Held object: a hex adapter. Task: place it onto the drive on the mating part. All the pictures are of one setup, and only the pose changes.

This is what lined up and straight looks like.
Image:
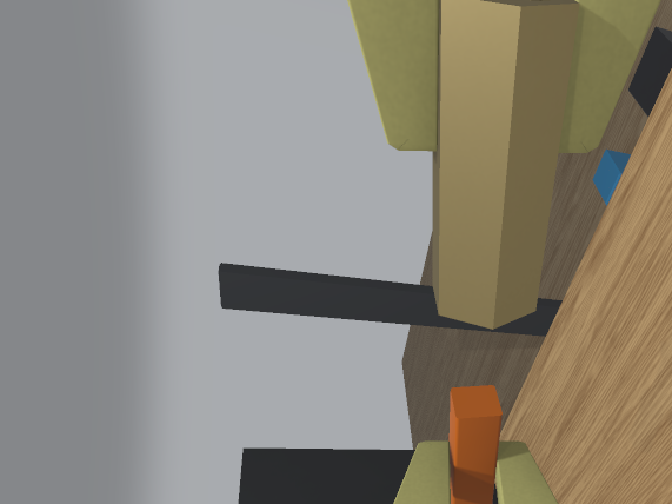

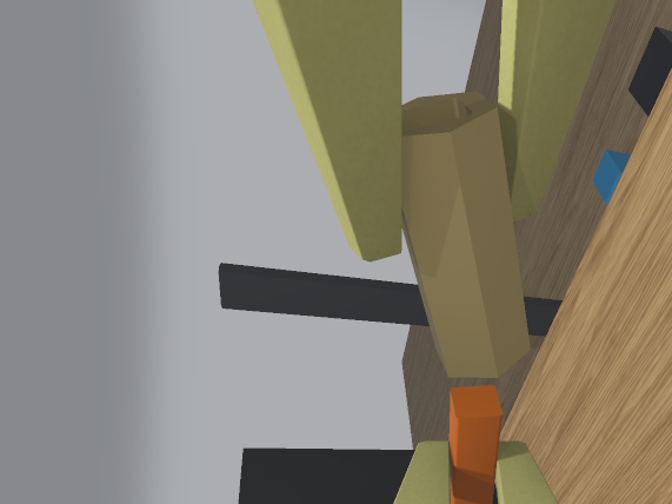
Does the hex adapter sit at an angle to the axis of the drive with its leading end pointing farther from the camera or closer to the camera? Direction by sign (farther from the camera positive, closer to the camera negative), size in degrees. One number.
1.7
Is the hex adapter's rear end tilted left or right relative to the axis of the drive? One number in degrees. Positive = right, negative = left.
-12.8
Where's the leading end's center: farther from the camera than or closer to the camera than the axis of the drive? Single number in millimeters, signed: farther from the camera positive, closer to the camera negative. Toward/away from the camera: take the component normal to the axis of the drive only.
4
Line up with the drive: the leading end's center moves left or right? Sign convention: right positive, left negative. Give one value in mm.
-1
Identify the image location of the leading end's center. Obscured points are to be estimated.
(482, 350)

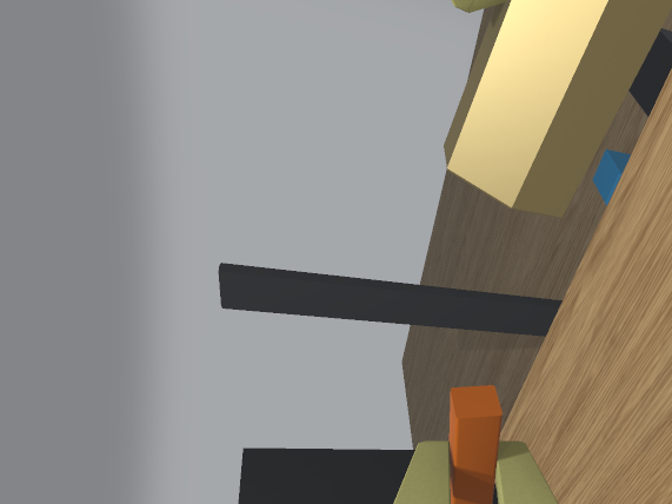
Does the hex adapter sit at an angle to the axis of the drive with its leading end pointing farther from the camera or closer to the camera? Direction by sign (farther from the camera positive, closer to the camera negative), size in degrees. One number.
-5.9
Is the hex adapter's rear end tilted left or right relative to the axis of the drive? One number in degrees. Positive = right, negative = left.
20.0
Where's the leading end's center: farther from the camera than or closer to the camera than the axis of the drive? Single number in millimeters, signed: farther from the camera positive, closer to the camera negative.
-8
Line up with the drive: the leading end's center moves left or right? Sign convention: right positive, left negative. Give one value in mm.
-1
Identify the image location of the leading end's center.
(501, 183)

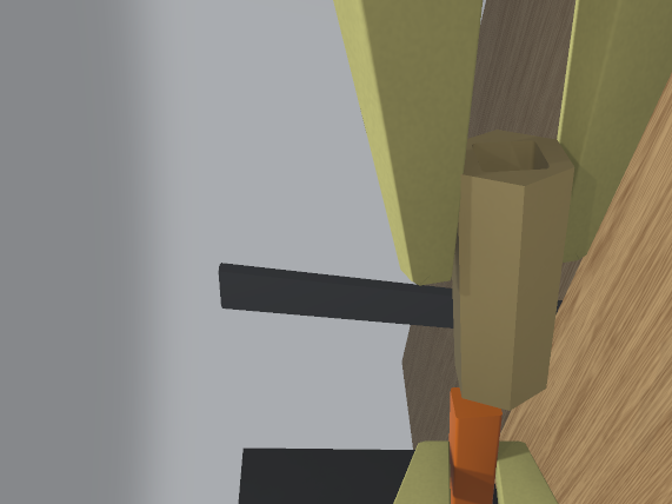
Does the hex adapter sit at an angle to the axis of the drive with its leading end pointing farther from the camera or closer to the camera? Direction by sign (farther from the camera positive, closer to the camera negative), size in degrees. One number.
3.9
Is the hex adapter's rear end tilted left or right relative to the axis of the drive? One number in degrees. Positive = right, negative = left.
-2.5
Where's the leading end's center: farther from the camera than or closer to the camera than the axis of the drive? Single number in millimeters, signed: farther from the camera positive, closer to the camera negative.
2
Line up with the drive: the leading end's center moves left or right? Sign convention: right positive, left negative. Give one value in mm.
-4
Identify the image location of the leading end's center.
(499, 377)

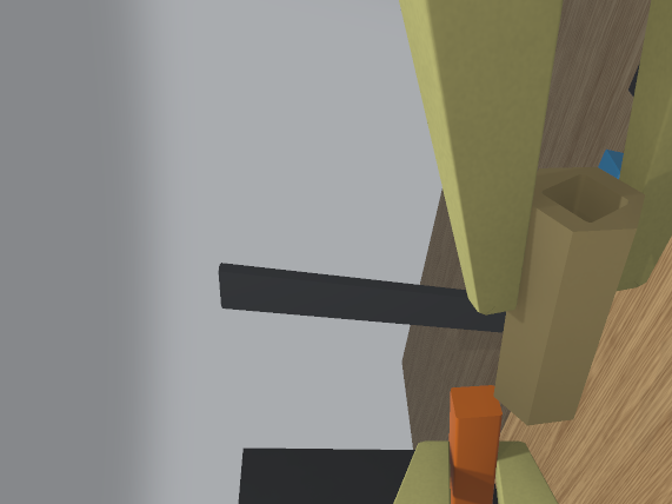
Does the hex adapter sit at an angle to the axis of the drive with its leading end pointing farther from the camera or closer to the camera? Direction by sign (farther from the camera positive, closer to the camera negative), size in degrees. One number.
7.9
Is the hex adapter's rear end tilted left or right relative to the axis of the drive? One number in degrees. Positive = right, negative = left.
2.4
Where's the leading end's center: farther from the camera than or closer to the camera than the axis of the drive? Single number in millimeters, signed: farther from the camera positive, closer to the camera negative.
4
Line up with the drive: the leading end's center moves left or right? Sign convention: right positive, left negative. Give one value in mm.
-13
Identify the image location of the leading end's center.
(538, 391)

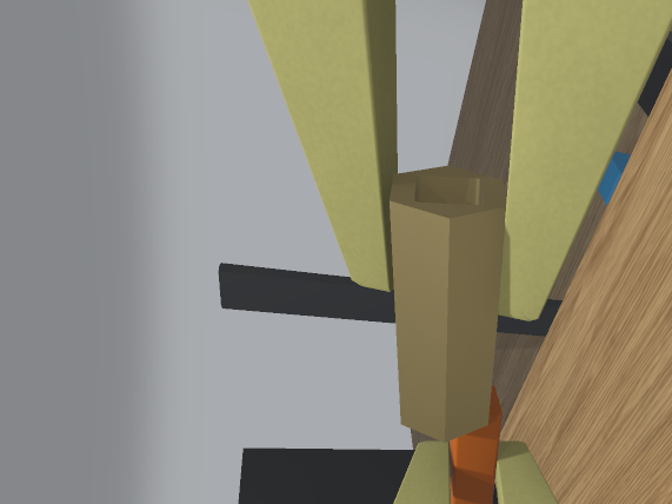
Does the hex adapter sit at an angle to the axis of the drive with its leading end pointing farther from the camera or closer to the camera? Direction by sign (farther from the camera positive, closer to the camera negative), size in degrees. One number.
0.0
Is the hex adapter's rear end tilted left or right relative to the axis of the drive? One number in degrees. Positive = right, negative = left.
0.0
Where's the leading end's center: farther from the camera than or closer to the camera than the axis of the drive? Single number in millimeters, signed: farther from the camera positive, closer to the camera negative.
-3
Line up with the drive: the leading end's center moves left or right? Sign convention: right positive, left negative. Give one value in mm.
6
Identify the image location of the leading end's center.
(444, 408)

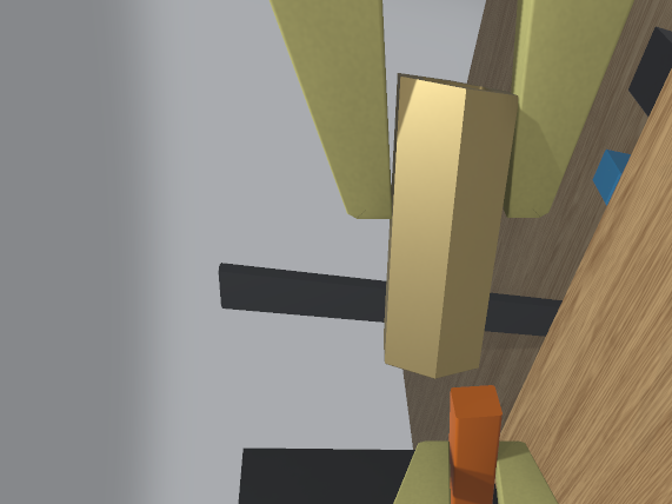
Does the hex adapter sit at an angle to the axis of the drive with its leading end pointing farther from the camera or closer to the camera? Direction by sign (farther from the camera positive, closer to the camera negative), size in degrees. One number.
-11.4
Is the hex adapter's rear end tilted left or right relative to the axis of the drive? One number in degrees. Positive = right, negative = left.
4.7
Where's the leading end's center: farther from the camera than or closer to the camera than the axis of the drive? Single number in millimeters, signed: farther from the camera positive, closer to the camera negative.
-2
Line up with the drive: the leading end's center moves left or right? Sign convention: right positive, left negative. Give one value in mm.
9
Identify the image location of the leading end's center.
(430, 354)

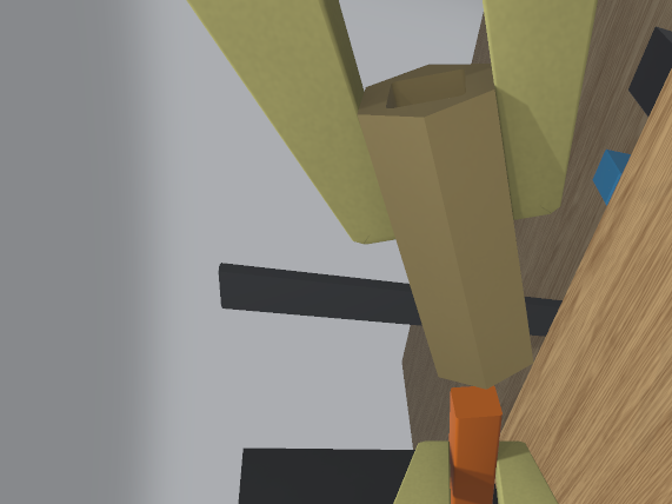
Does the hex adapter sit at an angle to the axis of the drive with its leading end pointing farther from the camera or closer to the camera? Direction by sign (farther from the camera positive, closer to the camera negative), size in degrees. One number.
4.4
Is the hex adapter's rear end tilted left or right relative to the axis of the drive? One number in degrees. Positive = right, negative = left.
-12.9
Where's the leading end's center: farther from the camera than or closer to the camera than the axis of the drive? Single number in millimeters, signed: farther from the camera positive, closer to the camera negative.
-5
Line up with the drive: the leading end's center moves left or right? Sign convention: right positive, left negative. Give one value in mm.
-1
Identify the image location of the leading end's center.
(485, 353)
